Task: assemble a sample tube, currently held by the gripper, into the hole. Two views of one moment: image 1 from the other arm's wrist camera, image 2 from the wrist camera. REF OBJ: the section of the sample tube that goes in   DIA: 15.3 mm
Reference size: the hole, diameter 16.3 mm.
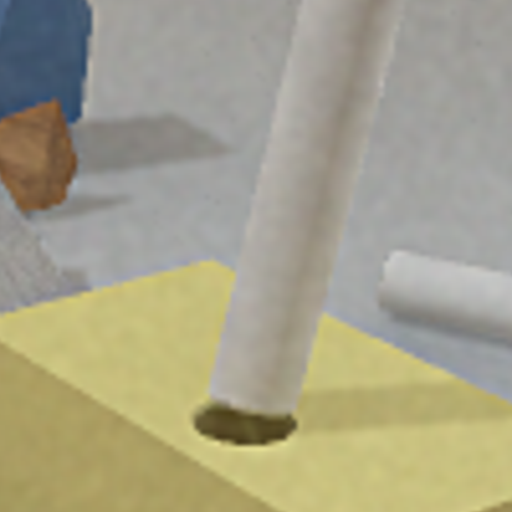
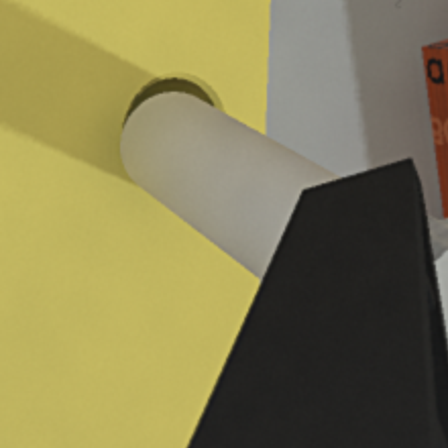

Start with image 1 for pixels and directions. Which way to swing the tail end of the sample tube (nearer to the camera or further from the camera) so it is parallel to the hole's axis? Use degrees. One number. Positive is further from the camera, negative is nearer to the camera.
-14

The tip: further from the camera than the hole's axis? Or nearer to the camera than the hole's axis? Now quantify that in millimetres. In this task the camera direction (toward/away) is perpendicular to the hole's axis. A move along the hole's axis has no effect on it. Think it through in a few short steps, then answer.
Image 1: tip at (250,405), hole at (242,421)
Image 2: tip at (169,143), hole at (176,134)
Let g be the gap along the axis, d the offset away from image 1's camera, and s the offset to the right in image 1
s ≈ 0.9 mm
In image 1 it looks 2.7 mm out along the axis: 0.9 g + 0.43 d = 2.7
In image 2 it looks 1.4 mm across the axis (down is positive): 0.83 d - 0.55 s = 1.4
Solving: g = 1.9 mm, d = 2.3 mm
Answer: further, 2.3 mm

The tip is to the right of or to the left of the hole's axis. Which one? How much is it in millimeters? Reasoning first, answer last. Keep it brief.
Tip at (250,405), hole at (242,421)
Gap along the axis ≈ 1.9 mm
Pushed straight in, it lands at (249,416)
Its miss has a component of 5.4 px to the right
Scale that way ≈ 5.96 px/mm
Offset = 5.4 / 5.96 = 0.9 mm
Answer: right, 0.9 mm

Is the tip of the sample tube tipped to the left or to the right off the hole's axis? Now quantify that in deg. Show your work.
Tip at (250,405)
50 mm back along its center line: (330,89)
If it were straight, that would be at (291,97)
The difference has a component of 39.0 px to the right
At about 6.63 px/mm, that's 39.0 / 6.63 = 5.9 mm
Its tail end leans asin(5.9 / 50) = 7° that way, so its tip points to the left
Answer: left, 7 degrees
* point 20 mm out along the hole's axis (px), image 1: (257,307)
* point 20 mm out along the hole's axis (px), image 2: (254,149)
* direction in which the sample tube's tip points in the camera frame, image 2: [-0.41, -0.27, 0.87]
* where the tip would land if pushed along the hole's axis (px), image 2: (162,141)
